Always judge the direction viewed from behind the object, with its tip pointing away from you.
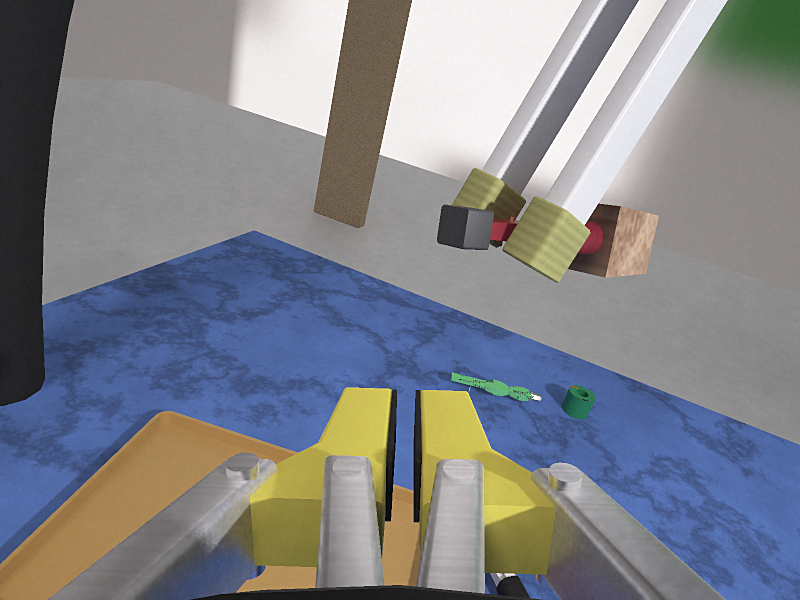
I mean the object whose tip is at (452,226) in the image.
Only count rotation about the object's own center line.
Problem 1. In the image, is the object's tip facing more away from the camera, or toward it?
Toward
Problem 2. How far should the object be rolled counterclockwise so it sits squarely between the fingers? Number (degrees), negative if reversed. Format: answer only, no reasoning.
14.7
